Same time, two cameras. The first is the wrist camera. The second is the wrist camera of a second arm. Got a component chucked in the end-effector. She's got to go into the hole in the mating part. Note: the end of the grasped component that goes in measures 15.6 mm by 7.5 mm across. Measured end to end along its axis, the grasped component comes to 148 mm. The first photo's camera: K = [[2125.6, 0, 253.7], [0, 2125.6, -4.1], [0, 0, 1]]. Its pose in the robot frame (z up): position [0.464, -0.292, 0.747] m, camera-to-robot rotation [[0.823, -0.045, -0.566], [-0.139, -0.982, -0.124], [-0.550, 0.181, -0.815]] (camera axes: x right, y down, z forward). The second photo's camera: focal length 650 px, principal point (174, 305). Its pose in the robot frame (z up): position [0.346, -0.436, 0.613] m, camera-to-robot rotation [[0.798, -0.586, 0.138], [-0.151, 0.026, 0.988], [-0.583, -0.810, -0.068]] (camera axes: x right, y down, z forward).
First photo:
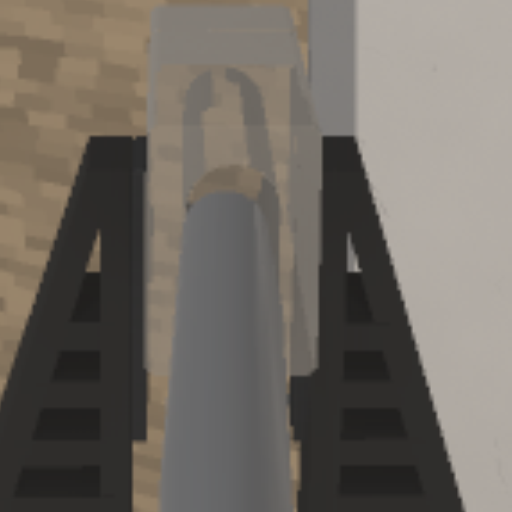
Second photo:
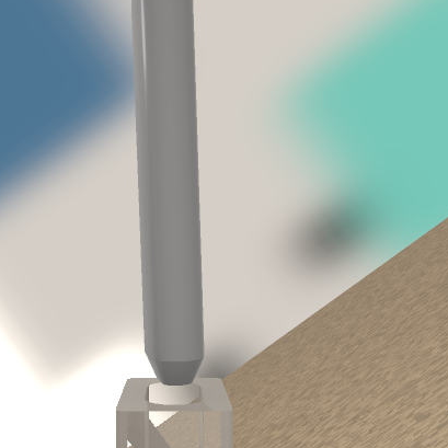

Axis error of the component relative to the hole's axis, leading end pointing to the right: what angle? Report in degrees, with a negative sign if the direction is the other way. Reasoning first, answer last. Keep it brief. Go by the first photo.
Leading end at (233, 259)
30 mm back along its center line: (231, 392)
If it were straight, that would be at (245, 392)
The difference has a component of 13.8 px to the left
At about 13.11 px/mm, that's 13.8 / 13.11 = 1.1 mm
Its tail end leans asin(1.1 / 30) = 2° that way, so its leading end points to the right
=> 2

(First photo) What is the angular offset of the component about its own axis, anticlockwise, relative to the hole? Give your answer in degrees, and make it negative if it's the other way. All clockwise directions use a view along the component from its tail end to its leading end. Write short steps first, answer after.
Across its leading end, its midline runs from (208, 263) to (258, 254)
Matched to the hole, that would run from (208, 258) to (258, 259)
So it's rolled about 11° anticlockwise
=> 11
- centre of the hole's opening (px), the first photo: (232, 252)
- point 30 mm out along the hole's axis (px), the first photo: (244, 383)
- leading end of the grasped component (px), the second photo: (174, 379)
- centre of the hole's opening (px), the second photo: (174, 392)
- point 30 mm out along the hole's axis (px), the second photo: (174, 192)
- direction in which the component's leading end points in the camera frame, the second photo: [0.04, 1.00, 0.08]
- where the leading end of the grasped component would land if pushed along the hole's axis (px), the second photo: (174, 392)
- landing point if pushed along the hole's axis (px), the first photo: (232, 251)
